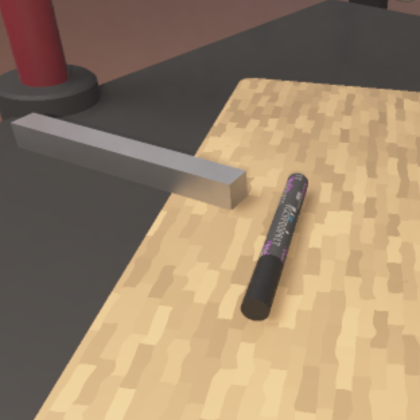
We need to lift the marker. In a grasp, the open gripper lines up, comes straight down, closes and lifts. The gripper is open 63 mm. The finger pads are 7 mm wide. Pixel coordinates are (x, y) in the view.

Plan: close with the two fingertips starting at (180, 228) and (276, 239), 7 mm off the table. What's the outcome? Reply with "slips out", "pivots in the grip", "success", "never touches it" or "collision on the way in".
collision on the way in
